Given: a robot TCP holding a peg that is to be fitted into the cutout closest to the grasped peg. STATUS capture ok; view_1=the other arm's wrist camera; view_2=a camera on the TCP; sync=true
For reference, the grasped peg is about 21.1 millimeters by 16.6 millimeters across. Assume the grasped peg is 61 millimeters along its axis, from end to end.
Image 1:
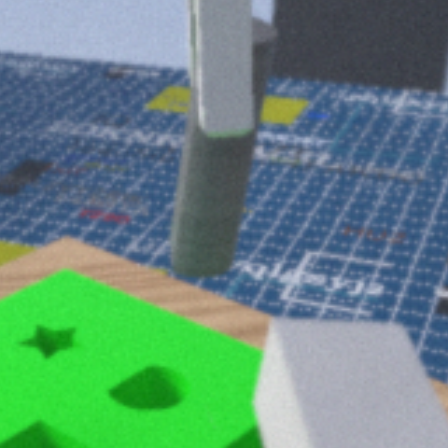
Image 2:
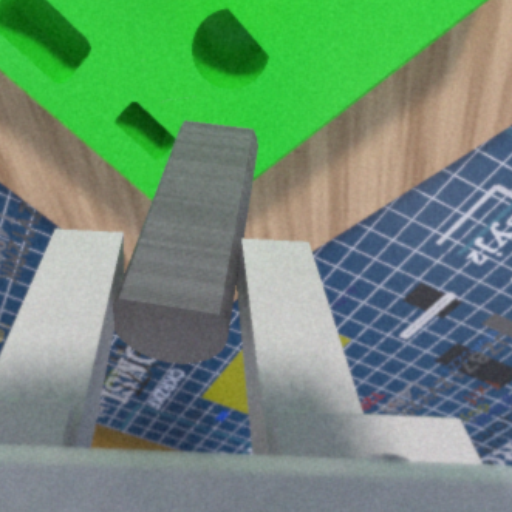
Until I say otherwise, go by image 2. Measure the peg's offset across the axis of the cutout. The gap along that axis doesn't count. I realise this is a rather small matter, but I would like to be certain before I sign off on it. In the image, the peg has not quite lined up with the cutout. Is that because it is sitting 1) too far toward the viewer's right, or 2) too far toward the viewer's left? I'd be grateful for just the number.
2
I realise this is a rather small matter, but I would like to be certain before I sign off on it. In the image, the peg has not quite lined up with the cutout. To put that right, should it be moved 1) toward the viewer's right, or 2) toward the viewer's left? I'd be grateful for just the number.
1
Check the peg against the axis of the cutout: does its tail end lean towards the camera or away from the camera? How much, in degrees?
5.5° away
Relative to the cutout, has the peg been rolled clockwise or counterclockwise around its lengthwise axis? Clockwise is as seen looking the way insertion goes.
Counterclockwise
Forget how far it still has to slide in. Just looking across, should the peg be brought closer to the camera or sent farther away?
closer
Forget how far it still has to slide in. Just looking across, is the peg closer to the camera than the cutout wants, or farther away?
farther away
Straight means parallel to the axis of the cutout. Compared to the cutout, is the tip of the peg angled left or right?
Right.
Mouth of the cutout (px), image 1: (148, 386)
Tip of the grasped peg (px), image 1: (193, 256)
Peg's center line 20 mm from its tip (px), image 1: (204, 188)
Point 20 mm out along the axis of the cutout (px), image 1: (149, 326)
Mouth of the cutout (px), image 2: (230, 50)
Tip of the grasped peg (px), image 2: (217, 145)
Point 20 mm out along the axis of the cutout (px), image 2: (228, 72)
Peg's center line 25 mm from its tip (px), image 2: (201, 204)
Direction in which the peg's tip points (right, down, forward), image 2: [0.17, -0.69, 0.70]
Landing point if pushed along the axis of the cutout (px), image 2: (223, 86)
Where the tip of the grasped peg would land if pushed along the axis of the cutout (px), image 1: (187, 389)
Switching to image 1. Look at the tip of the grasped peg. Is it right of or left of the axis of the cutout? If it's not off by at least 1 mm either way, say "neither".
Right
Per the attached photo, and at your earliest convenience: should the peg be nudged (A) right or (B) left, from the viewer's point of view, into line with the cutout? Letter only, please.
B
